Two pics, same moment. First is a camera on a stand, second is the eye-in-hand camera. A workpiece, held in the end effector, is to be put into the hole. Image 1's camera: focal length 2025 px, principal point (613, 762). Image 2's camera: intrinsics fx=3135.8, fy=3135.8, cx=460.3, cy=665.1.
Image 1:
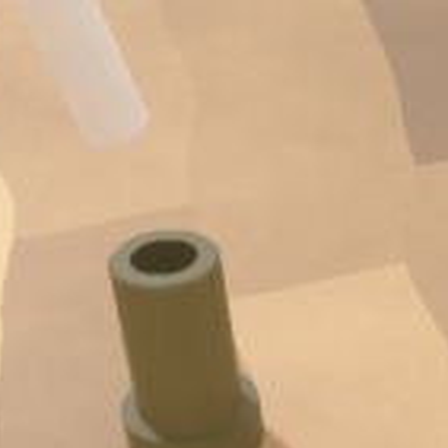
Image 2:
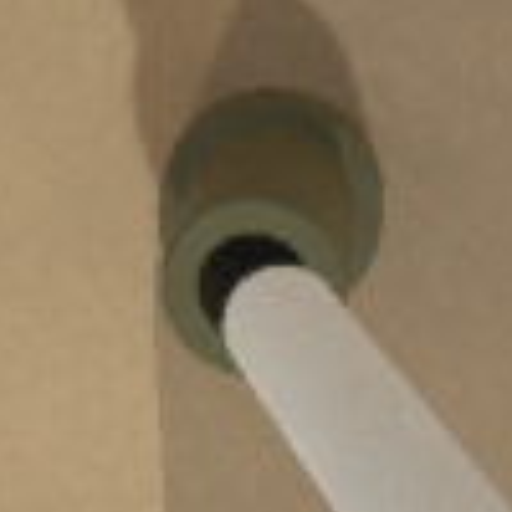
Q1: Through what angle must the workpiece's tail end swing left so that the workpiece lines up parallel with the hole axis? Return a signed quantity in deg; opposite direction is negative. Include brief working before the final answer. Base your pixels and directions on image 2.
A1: Tip at (281, 322)
30 mm back along its center line: (380, 456)
If it were straight, that would be at (254, 472)
The difference has a component of 120.4 px right
At about 17.82 px/mm, that's 120.4 / 17.82 = 6.8 mm
Its tail end leans asin(6.8 / 30) = 13° that way, so its tip points left
So: +13
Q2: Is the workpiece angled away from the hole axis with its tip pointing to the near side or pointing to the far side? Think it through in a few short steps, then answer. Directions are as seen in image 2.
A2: Tip at (281, 322)
30 mm back along its center line: (380, 456)
If it were straight, that would be at (254, 472)
The difference has a component of 35.6 px to the near side
At about 16.86 px/mm, that's 35.6 / 16.86 = 2.1 mm
Its tail end leans asin(2.1 / 30) = 4° that way, so its tip points to the far side
So: Far side
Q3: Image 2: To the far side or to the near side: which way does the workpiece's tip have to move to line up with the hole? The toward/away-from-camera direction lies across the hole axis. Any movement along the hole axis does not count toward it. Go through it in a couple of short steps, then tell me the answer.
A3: Image 2: tip at (281, 322), hole at (254, 288)
Image 1: tip at (116, 127), hole at (163, 257)
Let g be the gap along the axis, d the offset away from image 2's camera, and s the offset to the right in image 2
s ≈ 2.2 mm
In image 2 it looks 1.7 mm out along the axis: 0.28 g + 0.96 d - 0.02 s = 1.7
In image 1 it looks 14.5 mm out along the axis: 0.86 g + 0.5 d + 0.05 s = 14.5
Solving: g = 18.9 mm, d = -3.7 mm
So: Far side
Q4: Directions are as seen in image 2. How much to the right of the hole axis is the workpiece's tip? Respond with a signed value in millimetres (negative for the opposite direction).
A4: +2.2
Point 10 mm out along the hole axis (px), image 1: (150, 180)
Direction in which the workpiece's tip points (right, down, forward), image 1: [0.21, 0.61, 0.76]
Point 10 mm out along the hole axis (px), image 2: (245, 328)
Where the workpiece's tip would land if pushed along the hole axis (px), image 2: (294, 247)
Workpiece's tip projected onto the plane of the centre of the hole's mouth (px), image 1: (144, 274)
